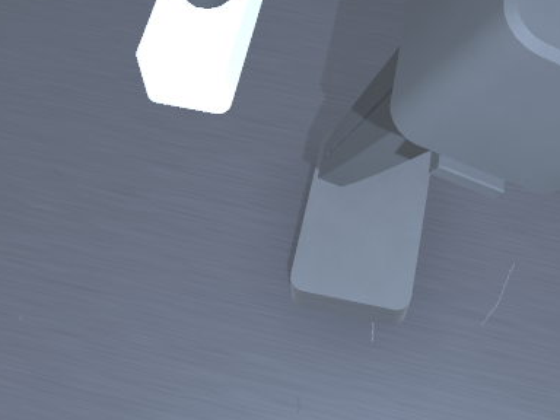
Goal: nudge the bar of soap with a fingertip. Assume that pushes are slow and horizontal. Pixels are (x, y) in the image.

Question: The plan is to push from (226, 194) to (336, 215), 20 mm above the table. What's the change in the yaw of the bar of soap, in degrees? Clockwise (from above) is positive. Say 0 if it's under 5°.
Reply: 0
